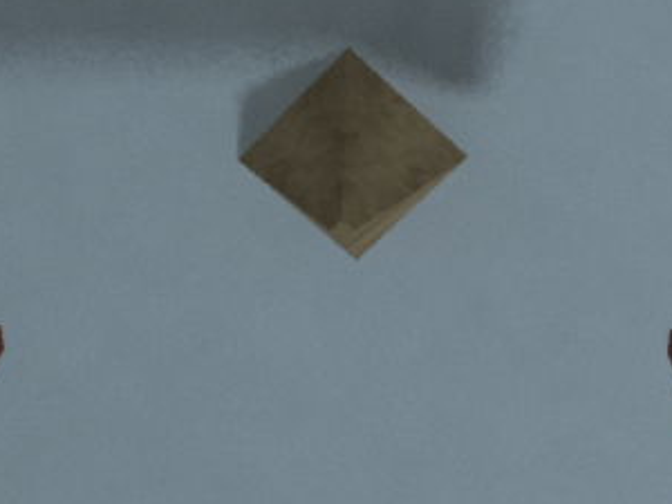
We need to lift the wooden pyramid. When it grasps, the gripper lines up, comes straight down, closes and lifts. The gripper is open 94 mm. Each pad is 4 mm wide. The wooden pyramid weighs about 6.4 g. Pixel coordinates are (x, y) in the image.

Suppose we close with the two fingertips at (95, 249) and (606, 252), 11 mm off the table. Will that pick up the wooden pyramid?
No.
